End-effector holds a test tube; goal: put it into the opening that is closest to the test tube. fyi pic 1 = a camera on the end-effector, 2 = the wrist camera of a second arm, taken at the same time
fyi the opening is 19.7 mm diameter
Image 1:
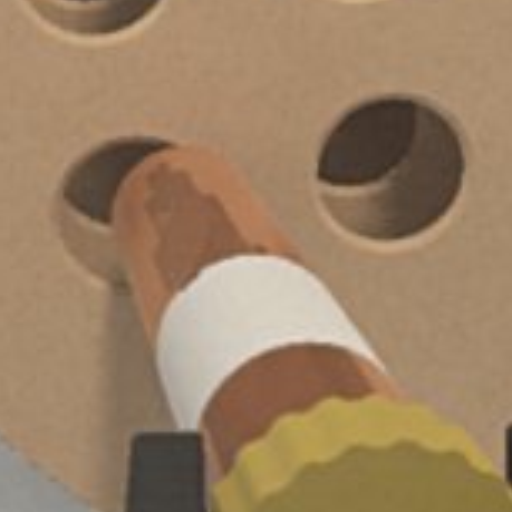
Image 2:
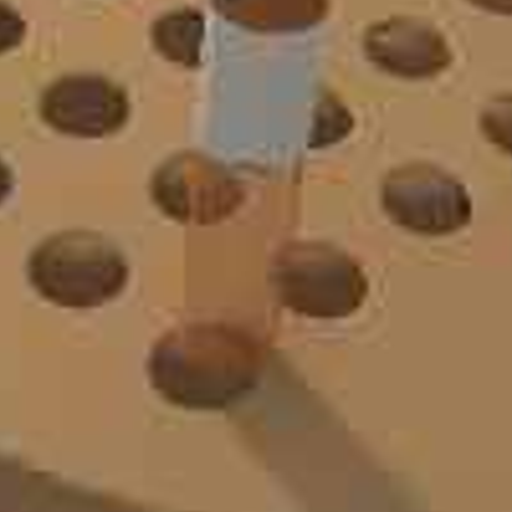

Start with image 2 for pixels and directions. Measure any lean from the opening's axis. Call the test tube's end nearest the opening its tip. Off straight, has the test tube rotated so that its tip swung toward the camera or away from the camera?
Toward the camera
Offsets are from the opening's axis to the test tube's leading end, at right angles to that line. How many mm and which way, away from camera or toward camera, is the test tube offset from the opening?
4.3 mm away from the camera.
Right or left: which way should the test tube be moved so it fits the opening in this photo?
left
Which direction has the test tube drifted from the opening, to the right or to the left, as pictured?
It has drifted to the right.
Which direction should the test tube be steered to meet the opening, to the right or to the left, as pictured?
It should be steered to the left.
